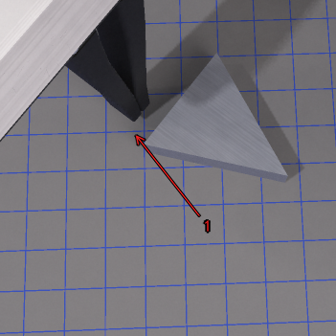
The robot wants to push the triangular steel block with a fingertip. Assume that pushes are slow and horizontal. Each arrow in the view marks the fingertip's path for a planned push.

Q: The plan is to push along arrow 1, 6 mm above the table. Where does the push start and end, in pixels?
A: From [199, 215] to [136, 136]

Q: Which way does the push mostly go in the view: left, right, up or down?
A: up

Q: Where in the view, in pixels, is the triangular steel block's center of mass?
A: [216, 128]

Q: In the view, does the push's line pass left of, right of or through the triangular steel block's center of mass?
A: Left of it

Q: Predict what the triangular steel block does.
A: It slides, and turns clockwise by about 15° (seen from above).
